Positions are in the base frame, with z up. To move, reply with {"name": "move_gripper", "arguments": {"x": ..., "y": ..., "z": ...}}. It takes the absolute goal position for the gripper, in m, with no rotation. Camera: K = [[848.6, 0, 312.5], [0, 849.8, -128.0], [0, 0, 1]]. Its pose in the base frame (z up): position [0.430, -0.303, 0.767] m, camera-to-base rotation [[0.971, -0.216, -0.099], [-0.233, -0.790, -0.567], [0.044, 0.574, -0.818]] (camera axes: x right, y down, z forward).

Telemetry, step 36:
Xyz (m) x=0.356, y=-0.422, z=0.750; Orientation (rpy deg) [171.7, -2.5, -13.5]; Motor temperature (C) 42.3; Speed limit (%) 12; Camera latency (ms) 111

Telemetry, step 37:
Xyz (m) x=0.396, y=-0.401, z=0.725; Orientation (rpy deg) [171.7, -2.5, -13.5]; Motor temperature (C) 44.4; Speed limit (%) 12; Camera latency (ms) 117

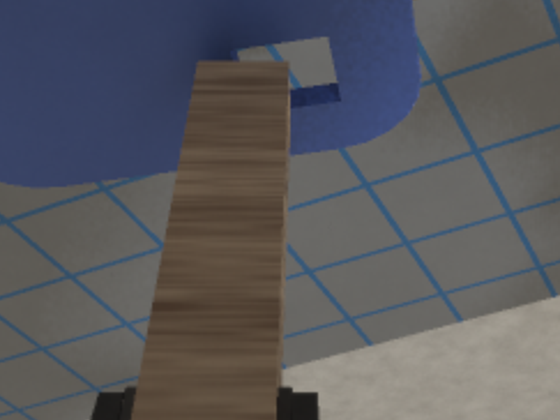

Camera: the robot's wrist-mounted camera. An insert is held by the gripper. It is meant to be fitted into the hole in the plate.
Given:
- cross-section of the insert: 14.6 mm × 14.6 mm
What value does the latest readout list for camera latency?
117 ms
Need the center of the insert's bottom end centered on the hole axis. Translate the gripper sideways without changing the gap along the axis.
{"name": "move_gripper", "arguments": {"x": 0.403, "y": -0.401, "z": 0.725}}
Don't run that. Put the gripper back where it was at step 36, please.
{"name": "move_gripper", "arguments": {"x": 0.356, "y": -0.422, "z": 0.750}}
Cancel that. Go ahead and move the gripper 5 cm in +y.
{"name": "move_gripper", "arguments": {"x": 0.396, "y": -0.351, "z": 0.725}}
